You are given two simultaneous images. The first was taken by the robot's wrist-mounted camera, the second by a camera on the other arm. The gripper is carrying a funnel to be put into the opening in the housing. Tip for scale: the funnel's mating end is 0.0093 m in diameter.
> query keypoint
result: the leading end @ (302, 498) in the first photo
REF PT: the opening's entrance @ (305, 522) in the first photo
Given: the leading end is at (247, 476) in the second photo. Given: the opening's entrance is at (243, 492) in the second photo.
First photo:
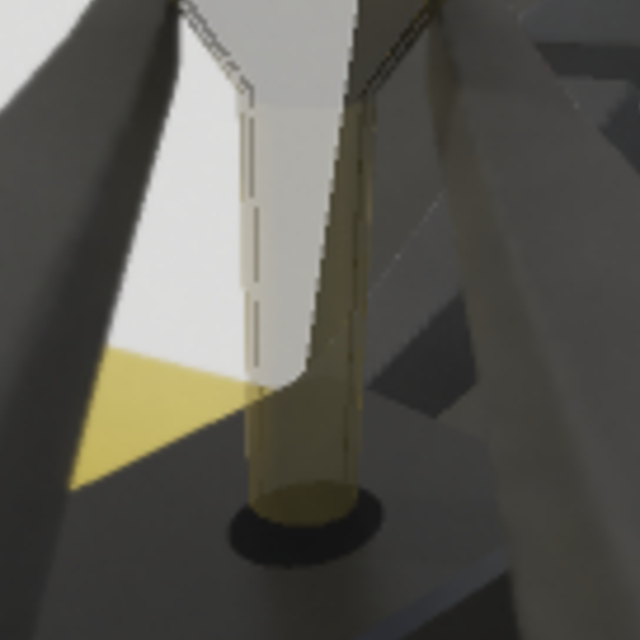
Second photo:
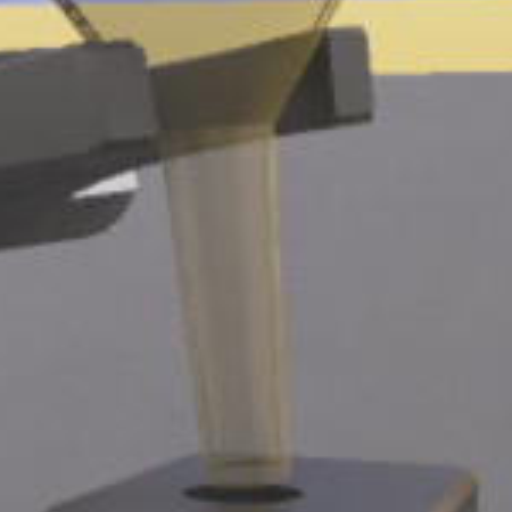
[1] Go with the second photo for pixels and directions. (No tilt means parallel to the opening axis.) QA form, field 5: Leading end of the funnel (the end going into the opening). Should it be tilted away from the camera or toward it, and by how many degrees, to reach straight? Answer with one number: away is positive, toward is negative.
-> -6°

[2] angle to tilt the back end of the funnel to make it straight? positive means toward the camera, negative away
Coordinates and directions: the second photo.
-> -6°

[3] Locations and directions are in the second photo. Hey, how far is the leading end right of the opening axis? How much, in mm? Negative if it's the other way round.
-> 0.3

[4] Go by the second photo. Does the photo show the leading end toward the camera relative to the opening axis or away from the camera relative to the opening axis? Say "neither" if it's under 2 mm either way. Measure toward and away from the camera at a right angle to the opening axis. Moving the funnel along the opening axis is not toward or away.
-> neither

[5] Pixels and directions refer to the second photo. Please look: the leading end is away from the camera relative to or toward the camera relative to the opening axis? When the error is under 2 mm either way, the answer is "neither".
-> neither

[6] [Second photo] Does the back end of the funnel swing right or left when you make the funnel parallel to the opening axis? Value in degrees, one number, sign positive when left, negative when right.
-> -5

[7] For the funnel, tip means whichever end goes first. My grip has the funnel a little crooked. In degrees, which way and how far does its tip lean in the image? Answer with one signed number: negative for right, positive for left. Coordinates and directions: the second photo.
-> -5°
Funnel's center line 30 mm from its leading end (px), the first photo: (307, 78)
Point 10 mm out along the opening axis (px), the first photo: (287, 389)
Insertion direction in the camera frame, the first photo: [0.12, 0.97, 0.19]
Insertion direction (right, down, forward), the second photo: [-0.02, 0.97, 0.24]
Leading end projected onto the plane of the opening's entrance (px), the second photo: (247, 493)
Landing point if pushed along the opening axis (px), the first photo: (305, 518)
